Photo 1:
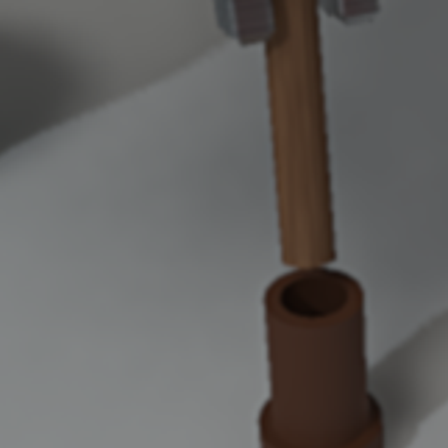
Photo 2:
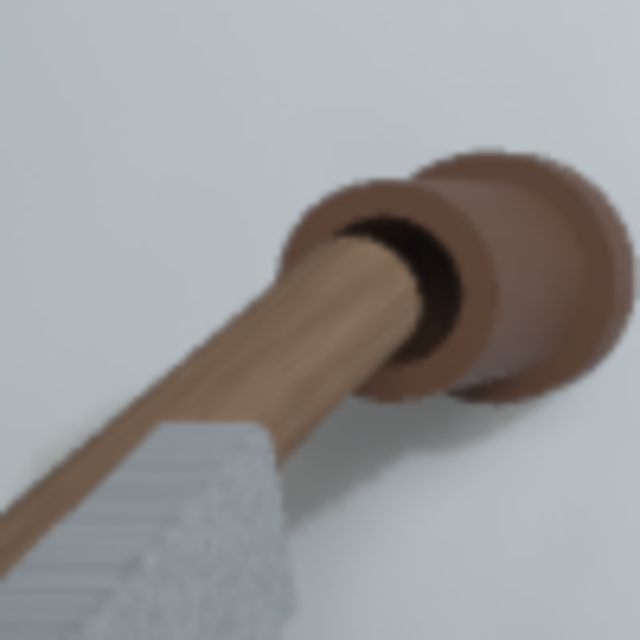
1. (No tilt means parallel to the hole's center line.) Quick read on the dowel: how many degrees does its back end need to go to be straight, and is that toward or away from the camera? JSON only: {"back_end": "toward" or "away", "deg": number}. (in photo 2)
{"back_end": "toward", "deg": 6}
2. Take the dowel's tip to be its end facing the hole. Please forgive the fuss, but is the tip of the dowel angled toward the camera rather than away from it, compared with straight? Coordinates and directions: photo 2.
Yes
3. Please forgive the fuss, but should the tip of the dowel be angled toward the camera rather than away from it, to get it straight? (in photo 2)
No
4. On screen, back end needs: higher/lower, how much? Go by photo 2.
Higher, 17°
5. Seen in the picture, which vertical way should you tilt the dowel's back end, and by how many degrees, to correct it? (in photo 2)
Up, 17°
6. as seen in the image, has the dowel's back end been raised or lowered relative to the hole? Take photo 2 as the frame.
it's been lowered.
